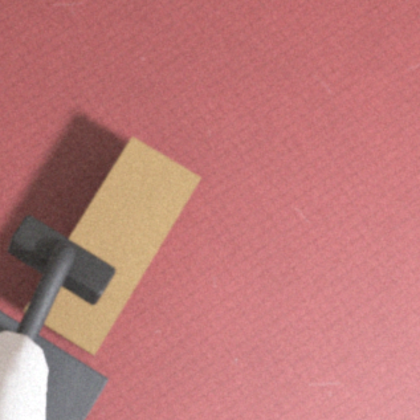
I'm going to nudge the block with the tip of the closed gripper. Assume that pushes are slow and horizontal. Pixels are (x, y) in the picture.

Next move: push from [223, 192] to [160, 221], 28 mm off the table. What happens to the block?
It slides, and turns counterclockwise by about 10° (seen from above).
